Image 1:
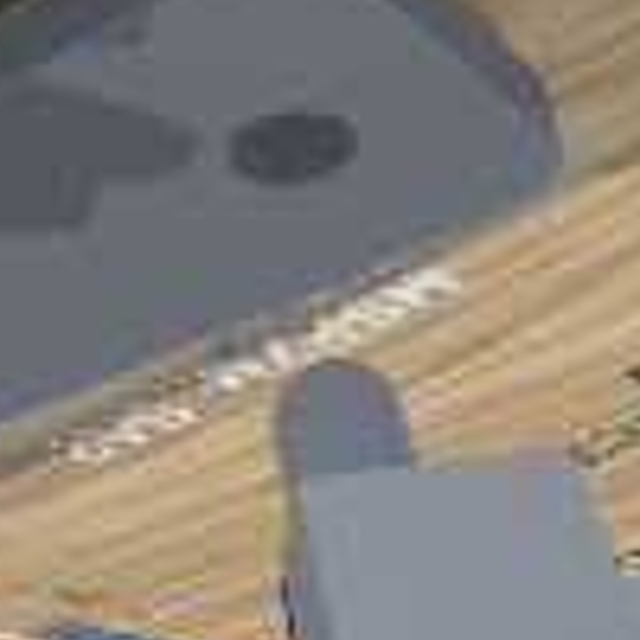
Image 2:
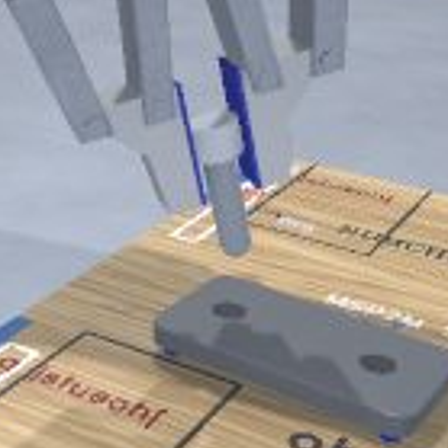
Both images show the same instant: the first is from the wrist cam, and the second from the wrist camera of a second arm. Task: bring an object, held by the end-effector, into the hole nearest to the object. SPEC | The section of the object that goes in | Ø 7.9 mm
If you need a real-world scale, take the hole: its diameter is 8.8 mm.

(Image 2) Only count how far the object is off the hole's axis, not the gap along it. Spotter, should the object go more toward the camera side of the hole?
Yes

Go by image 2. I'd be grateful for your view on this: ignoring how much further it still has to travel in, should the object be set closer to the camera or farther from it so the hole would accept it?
closer

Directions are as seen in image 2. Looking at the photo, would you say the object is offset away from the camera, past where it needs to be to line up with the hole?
Yes

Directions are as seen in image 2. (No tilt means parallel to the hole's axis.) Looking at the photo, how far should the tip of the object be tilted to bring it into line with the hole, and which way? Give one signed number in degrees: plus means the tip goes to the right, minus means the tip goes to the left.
-15°

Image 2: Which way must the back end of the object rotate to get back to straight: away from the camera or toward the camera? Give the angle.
Away from the camera, 2°

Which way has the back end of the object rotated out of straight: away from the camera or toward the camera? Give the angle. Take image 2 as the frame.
Toward the camera, 2°

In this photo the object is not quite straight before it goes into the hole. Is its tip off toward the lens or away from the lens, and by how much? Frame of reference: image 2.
Away from the lens, 2°

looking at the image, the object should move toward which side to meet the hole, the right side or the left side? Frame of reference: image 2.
the left side

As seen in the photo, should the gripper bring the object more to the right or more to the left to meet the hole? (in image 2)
It should bring it more to the left.

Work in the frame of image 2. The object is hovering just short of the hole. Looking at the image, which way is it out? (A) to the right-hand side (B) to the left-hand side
A
